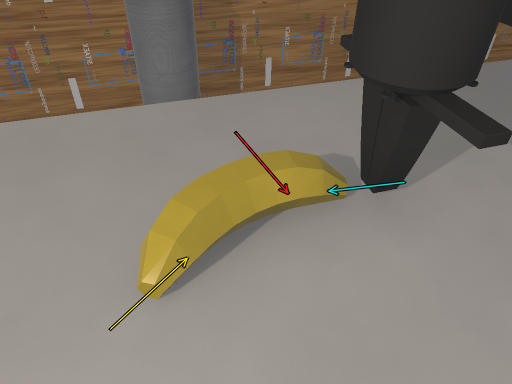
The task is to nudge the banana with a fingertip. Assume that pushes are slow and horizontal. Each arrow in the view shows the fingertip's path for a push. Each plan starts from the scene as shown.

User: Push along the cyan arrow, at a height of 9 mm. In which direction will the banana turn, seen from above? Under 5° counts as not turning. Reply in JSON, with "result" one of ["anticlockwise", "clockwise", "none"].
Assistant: {"result": "none"}

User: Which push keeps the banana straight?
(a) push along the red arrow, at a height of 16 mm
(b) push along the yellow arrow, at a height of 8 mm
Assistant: (b)
